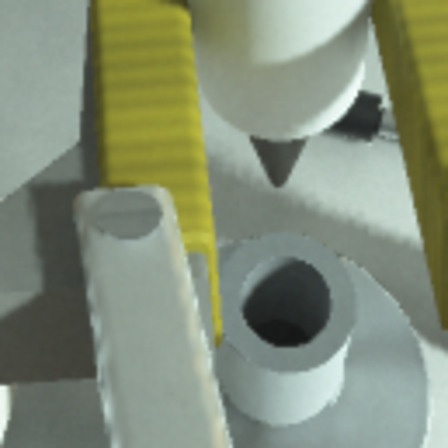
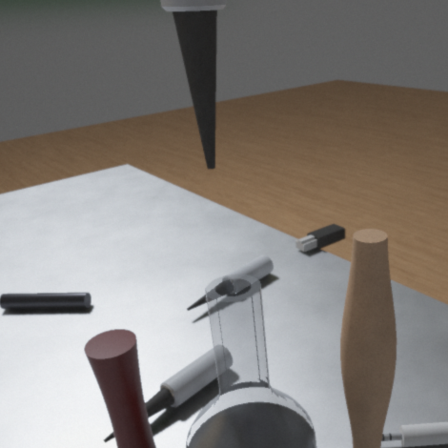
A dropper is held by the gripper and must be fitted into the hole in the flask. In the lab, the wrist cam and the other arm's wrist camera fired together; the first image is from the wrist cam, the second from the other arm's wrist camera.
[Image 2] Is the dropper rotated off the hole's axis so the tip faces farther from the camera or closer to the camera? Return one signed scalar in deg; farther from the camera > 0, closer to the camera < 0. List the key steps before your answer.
If it were straight, the dropper would be seen about 74° from end-on
It's seen about 73° from end-on
Its back end leans 74 - 73 = 1° closer to the camera, so its tip points farther from the camera
=> 1
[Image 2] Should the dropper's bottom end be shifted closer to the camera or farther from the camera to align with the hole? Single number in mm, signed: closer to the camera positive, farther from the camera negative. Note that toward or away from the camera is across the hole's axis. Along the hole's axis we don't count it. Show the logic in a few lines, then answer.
Image 2: tip at (211, 168), hole at (233, 287)
Image 1: tip at (278, 177), hole at (285, 301)
Let g be the gap along the axis, d the offset away from image 2's camera, and s the offset to the right in image 2
s ≈ -2.3 mm
In image 2 it looks 33.8 mm out along the axis: 0.87 g + 0.49 d = 33.8
In image 1 it looks -2.6 mm across the axis (right is positive): 0.83 d - 0.56 s = -2.6
Solving: g = 41.5 mm, d = -4.7 mm
=> -4.7
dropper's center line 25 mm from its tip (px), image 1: (278, 110)
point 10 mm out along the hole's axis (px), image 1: (288, 284)
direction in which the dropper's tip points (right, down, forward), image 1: [0.12, 0.45, 0.89]
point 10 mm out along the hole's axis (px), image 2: (230, 259)
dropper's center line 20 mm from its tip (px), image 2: (203, 94)
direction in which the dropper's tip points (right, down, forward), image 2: [0.03, 0.89, 0.46]
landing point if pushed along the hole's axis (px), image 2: (226, 295)
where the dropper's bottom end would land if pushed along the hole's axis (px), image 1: (270, 263)
